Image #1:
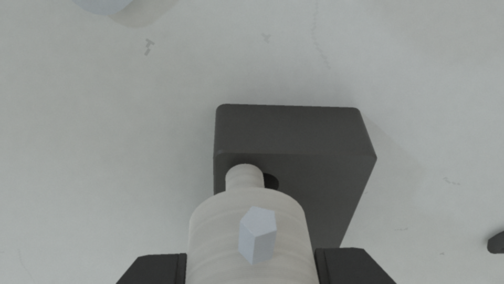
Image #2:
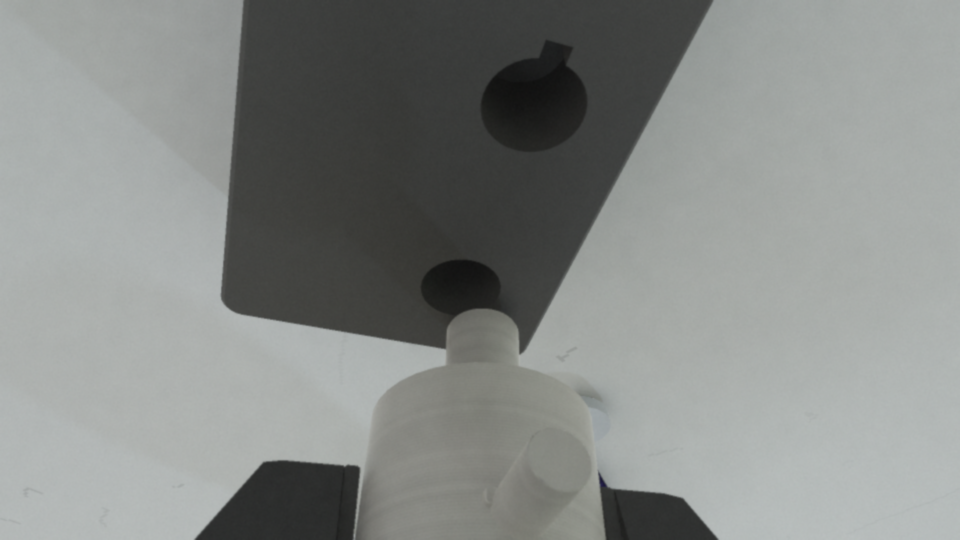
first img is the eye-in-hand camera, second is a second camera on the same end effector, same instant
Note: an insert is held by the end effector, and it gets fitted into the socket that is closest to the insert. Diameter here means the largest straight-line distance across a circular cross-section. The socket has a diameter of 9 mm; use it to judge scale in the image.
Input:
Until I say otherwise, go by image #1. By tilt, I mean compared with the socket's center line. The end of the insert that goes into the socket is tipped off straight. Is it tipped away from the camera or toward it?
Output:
away
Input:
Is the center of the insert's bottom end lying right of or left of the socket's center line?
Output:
left
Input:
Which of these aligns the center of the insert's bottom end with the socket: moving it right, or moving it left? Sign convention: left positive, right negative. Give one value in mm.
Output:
-3.5
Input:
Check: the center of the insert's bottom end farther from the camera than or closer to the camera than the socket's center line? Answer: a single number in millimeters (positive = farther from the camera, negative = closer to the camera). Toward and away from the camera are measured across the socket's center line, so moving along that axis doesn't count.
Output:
-5.1
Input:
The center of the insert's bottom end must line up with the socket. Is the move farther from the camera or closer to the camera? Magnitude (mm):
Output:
5.1 mm farther
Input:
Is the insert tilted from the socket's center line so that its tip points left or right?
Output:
left
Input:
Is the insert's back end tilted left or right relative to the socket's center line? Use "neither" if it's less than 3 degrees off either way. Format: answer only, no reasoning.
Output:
neither
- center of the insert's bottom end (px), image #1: (244, 176)
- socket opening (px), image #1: (260, 185)
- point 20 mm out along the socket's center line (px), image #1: (264, 264)
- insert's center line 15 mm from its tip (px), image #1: (248, 233)
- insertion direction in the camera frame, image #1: [-0.03, -0.70, 0.72]
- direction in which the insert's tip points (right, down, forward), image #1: [-0.07, -0.67, 0.74]
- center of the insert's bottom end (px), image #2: (482, 331)
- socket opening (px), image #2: (460, 288)
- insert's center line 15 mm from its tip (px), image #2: (481, 445)
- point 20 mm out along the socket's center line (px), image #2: (463, 443)
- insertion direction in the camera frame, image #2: [-0.03, -0.69, 0.72]
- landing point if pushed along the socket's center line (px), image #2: (482, 322)
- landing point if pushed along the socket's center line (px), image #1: (244, 171)
